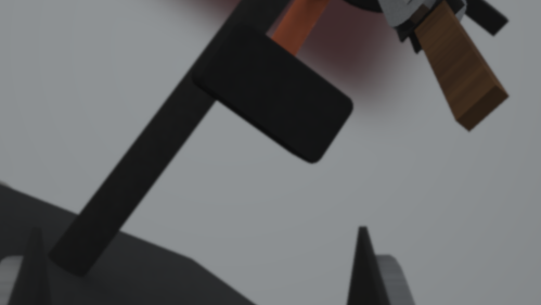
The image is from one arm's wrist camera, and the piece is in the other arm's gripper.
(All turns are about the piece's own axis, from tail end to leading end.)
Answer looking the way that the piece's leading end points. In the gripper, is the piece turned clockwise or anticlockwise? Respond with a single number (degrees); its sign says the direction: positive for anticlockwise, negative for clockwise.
2

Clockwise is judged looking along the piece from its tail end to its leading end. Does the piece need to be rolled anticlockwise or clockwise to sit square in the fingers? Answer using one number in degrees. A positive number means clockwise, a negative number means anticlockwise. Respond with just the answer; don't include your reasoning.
2

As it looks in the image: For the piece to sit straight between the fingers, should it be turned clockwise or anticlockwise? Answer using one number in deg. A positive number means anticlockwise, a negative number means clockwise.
2
